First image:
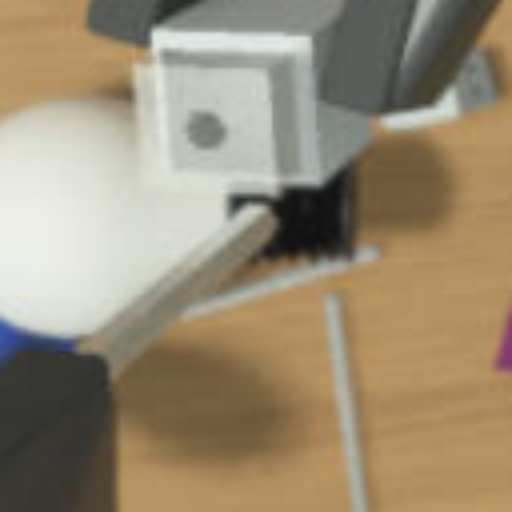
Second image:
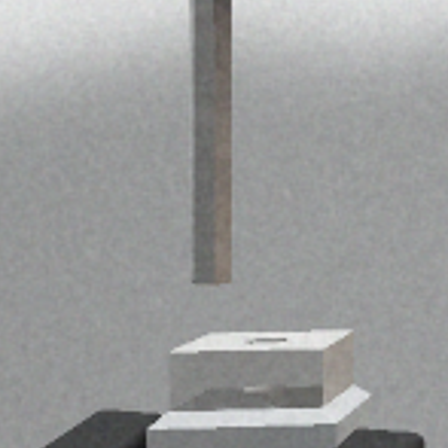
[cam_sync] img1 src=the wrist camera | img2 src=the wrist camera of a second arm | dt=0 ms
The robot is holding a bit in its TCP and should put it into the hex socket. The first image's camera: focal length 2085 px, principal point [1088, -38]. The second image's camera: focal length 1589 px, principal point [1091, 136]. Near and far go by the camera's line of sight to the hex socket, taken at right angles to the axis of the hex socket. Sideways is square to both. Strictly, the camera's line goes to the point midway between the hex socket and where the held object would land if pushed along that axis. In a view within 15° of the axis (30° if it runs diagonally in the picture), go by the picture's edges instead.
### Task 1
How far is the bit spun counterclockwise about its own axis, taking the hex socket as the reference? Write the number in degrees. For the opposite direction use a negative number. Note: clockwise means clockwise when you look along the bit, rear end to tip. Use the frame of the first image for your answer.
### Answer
-5
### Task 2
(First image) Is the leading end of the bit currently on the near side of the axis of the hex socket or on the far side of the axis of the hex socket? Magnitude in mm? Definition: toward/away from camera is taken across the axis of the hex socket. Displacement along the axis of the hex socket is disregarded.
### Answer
near side, 1 mm
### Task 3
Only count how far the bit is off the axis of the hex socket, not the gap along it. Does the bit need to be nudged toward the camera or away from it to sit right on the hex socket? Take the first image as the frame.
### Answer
Away from it
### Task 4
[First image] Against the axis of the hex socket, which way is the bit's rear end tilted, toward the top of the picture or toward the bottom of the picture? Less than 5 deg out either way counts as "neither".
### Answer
neither
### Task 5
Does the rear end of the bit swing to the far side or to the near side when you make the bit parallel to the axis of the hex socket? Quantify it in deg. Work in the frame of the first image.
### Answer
0 deg
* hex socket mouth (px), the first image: [205, 130]
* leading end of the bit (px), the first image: [259, 221]
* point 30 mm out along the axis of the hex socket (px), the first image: [54, 239]
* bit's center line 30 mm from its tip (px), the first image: [115, 345]
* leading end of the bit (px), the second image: [211, 283]
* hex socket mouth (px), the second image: [265, 340]
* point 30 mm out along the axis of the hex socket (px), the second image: [267, 51]
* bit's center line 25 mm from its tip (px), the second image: [210, 50]
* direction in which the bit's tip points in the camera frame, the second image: [-0.01, 1.00, 0.02]
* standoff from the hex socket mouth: 5 mm
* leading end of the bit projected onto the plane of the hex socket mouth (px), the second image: [210, 332]
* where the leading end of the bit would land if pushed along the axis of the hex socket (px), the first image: [280, 202]
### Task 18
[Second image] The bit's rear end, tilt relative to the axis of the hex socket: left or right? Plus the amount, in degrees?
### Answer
0 deg
